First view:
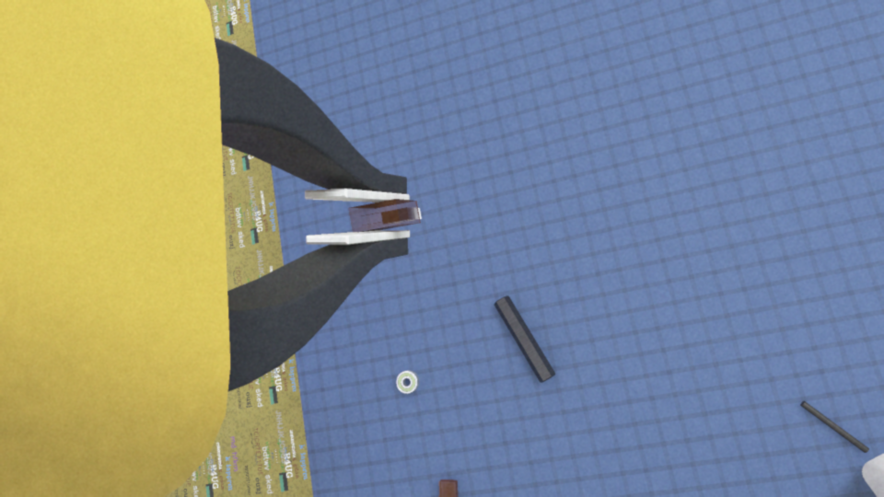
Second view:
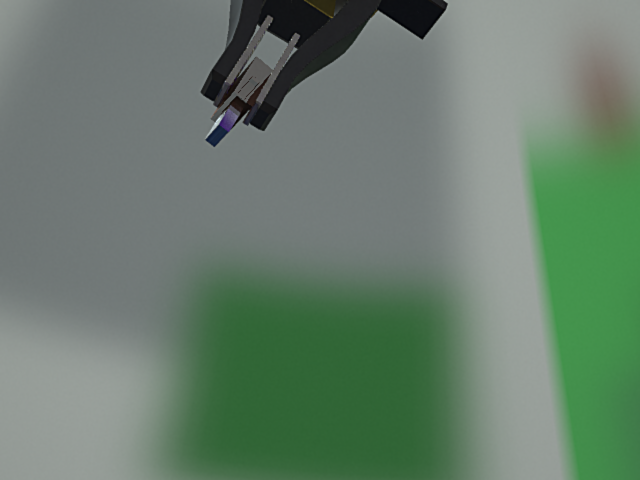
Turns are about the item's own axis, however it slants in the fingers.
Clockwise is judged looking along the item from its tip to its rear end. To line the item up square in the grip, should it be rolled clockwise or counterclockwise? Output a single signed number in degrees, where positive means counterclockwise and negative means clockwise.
+9

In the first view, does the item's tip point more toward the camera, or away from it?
away

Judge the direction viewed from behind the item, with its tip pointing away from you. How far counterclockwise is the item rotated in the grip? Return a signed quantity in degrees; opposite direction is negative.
+9

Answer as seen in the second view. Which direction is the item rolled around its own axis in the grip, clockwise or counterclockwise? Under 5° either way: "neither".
clockwise
